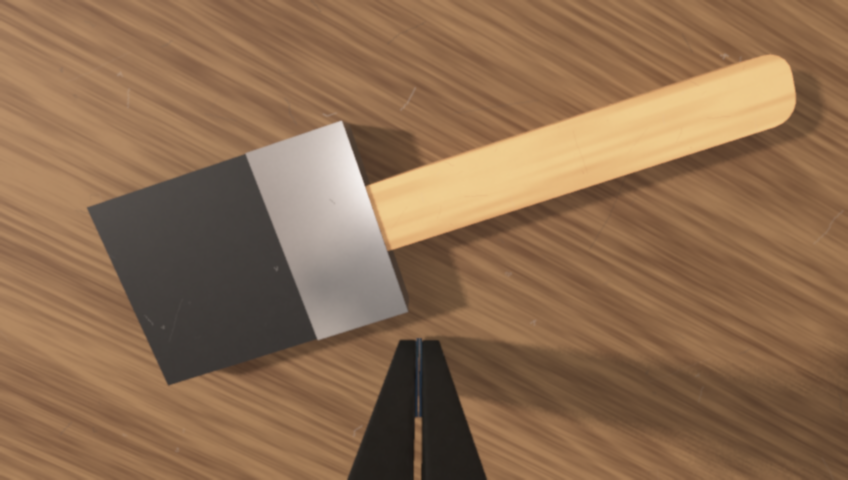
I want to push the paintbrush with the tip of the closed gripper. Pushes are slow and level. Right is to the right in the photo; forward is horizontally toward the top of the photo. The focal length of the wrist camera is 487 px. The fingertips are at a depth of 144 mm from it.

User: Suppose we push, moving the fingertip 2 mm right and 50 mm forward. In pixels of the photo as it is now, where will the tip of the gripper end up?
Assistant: (425, 195)

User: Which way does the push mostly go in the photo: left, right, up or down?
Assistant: up

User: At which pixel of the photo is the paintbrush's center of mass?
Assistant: (374, 217)

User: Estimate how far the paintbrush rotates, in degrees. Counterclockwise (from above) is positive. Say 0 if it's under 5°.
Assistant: 25
